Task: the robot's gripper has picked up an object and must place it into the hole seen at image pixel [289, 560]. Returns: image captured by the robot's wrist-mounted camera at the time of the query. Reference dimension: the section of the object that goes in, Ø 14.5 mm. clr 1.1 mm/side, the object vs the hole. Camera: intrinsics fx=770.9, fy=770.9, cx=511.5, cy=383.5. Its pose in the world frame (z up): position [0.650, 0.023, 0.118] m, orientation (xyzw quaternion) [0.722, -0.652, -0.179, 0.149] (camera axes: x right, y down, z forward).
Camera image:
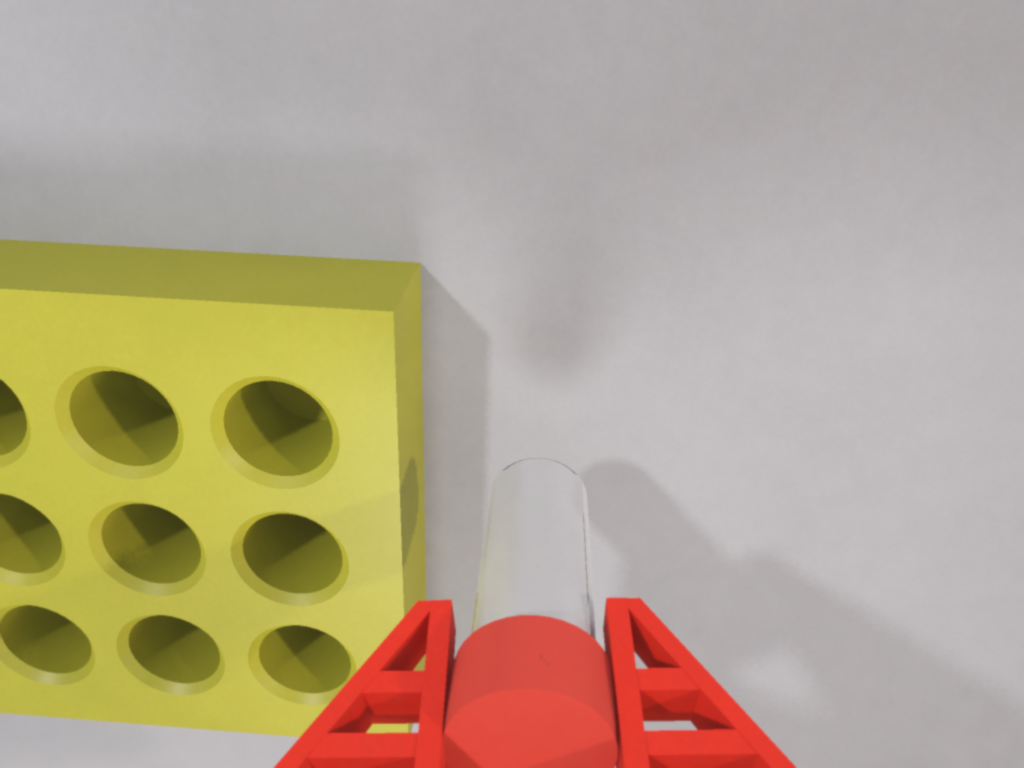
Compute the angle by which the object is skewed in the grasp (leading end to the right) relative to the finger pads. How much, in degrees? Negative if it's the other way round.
2

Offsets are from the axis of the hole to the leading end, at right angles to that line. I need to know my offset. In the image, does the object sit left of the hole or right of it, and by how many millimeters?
Right of it, 34.0 mm

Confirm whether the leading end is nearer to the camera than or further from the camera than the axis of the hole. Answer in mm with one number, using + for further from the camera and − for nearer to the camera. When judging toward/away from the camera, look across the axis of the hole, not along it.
-26.5

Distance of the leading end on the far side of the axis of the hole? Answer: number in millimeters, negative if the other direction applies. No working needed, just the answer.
-26.5

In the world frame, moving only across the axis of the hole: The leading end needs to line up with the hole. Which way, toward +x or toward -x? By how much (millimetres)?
19.0 mm -x

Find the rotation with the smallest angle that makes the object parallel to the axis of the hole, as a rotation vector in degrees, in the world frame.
[-1, 0, 0]

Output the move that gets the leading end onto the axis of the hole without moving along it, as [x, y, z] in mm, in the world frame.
[-19.0, 38.7, 0.0]

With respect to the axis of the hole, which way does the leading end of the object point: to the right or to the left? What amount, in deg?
1 degree left

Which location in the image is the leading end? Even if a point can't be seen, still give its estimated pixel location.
x=538, y=495

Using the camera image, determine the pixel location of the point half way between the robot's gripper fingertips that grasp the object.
x=529, y=614

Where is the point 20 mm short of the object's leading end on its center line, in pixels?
x=534, y=587

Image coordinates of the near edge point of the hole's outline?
x=298, y=521

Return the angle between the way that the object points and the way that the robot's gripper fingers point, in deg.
15

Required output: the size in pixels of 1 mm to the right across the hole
6.2

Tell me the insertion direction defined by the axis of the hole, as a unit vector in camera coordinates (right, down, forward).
[0.06, -0.45, 0.89]

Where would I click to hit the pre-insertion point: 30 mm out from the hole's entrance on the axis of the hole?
x=214, y=713

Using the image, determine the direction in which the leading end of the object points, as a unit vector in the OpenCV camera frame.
[0.05, -0.45, 0.89]

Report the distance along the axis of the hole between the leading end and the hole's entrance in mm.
1.5 mm

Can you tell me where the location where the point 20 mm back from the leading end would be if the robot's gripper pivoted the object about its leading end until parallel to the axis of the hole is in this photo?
x=532, y=587

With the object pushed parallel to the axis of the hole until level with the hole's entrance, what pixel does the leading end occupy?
x=538, y=489

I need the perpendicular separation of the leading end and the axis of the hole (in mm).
43.1
